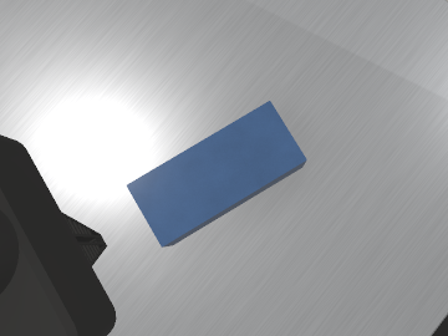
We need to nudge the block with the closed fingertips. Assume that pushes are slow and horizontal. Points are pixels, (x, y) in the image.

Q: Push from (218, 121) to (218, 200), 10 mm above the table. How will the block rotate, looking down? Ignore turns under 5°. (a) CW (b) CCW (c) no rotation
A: c
